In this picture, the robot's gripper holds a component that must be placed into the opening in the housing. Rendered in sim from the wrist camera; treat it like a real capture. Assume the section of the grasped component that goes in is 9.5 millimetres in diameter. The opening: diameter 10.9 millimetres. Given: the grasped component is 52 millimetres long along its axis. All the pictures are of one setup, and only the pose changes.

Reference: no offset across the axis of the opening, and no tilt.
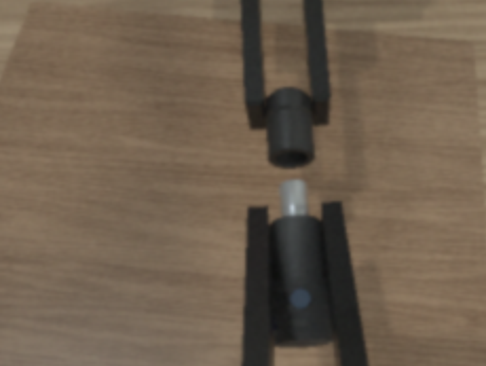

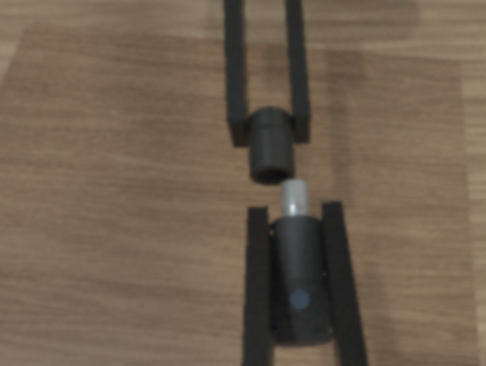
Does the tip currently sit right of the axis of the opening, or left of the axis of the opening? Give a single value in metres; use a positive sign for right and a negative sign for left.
0.0070
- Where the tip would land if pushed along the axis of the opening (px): (293, 168)
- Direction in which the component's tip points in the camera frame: [-0.05, -0.96, 0.28]

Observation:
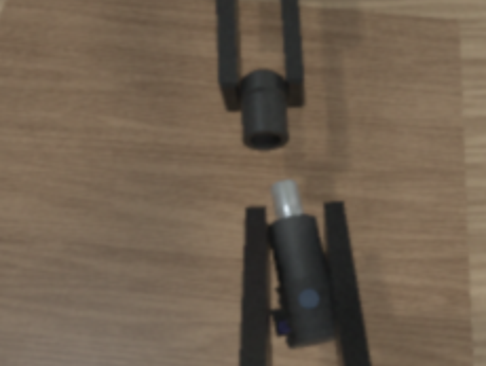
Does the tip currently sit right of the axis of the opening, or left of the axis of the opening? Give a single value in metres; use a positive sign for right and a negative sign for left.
0.0052
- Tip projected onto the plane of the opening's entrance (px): (280, 139)
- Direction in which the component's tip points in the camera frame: [-0.20, -0.94, 0.26]

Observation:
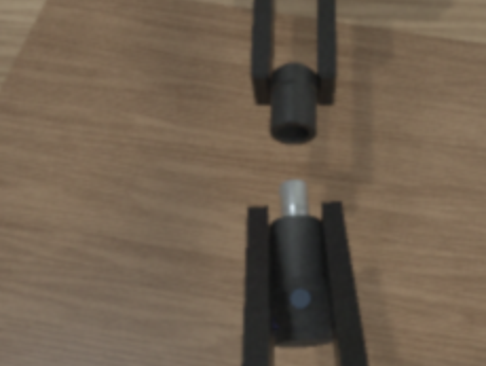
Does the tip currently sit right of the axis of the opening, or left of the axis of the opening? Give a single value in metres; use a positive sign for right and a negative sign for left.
0.0003
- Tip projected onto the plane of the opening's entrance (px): (294, 138)
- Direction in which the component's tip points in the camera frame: [-0.06, -0.95, 0.30]

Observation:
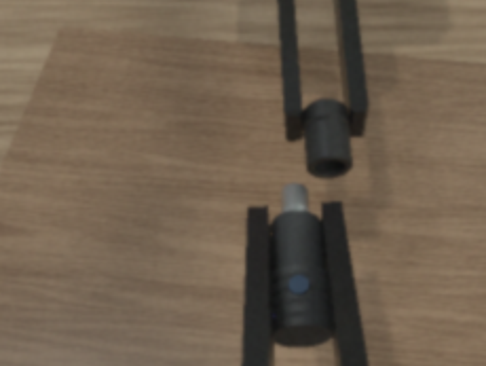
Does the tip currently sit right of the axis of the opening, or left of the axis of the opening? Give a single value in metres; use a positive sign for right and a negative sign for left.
-0.0125
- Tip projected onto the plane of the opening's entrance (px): (293, 171)
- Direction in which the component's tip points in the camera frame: [-0.05, -0.85, 0.52]

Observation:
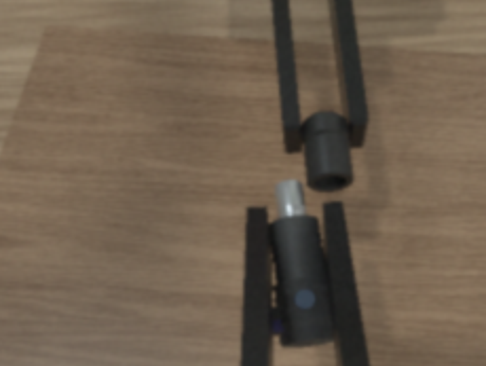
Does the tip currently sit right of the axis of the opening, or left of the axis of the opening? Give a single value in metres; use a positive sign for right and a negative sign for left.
-0.0140
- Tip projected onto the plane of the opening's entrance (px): (288, 184)
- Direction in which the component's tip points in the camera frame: [-0.14, -0.95, 0.28]

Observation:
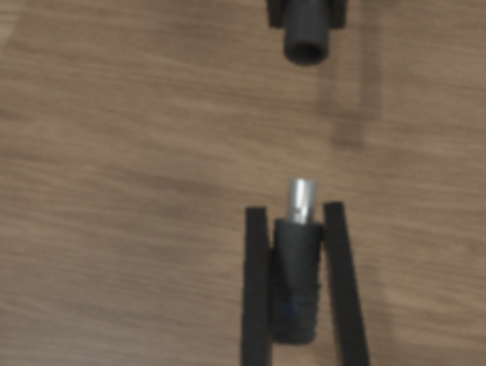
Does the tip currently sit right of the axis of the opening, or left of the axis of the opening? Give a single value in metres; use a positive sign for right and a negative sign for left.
-0.0001
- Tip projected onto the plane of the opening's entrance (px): (306, 47)
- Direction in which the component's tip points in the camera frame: [0.10, -0.98, -0.14]

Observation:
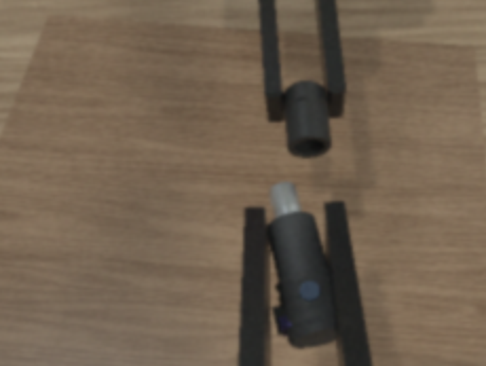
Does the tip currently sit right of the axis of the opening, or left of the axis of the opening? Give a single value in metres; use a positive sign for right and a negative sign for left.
-0.0107
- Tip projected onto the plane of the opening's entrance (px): (278, 141)
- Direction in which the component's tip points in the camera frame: [-0.23, -0.89, 0.40]
